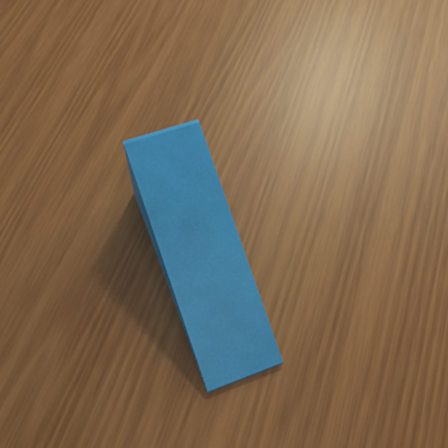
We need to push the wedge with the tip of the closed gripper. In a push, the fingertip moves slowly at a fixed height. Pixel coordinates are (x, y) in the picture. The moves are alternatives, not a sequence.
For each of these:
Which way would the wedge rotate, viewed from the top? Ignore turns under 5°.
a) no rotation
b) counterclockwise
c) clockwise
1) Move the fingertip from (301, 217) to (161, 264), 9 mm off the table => c
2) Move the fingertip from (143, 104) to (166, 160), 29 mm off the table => a
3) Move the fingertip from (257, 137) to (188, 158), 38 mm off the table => b
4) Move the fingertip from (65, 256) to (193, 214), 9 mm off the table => c
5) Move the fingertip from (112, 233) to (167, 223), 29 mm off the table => a
